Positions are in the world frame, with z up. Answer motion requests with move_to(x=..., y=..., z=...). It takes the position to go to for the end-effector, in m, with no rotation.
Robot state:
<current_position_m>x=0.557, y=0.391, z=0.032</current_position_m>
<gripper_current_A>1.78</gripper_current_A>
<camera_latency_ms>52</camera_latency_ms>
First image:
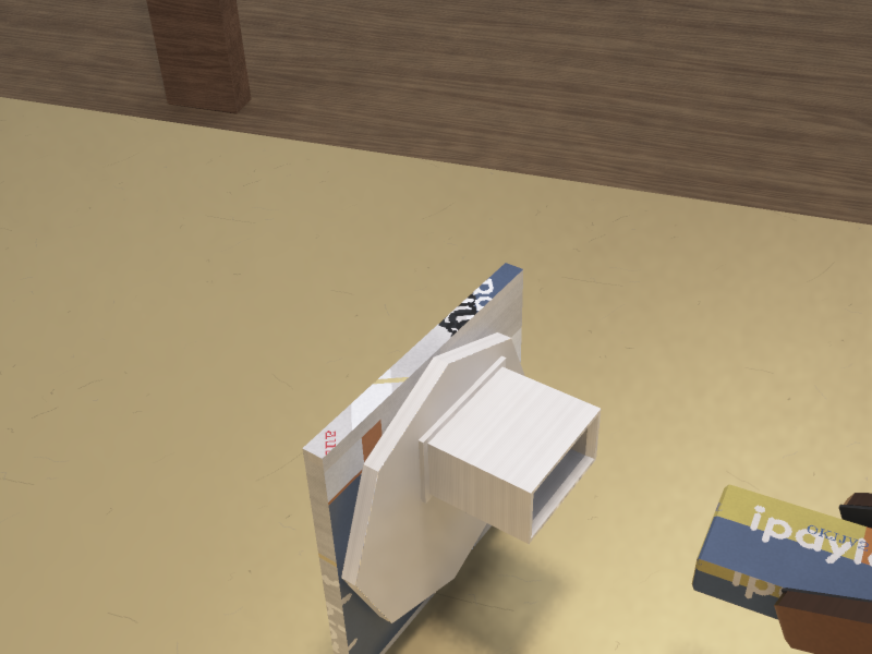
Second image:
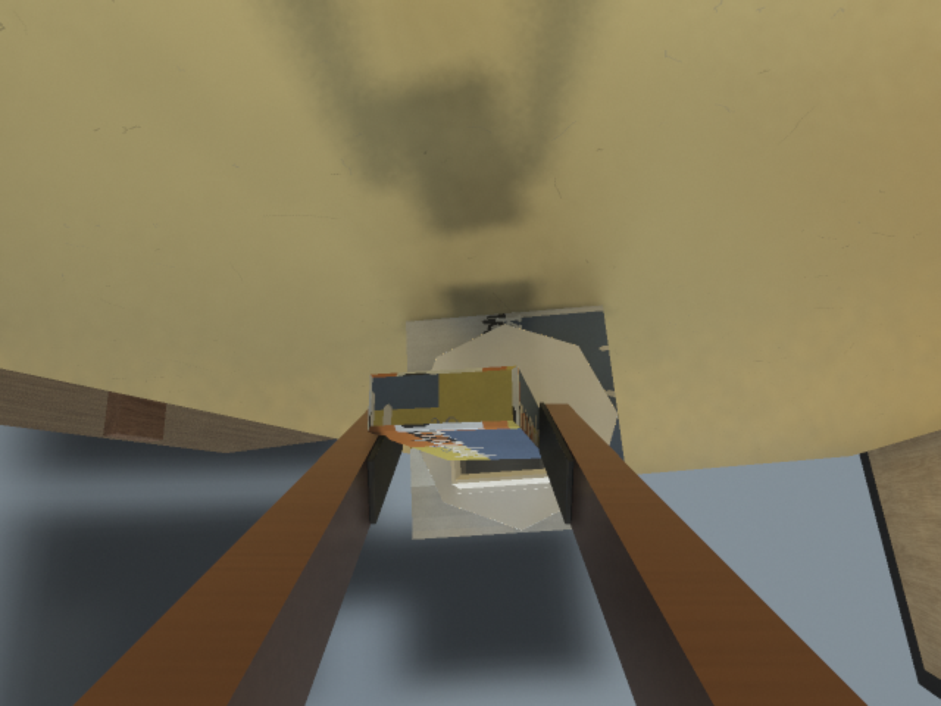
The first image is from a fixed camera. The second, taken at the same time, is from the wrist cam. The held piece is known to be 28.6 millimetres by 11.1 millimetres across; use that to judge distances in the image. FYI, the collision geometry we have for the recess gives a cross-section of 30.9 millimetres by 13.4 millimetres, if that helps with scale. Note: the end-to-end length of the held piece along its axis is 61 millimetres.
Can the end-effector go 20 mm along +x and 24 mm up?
move_to(x=0.577, y=0.391, z=0.056)
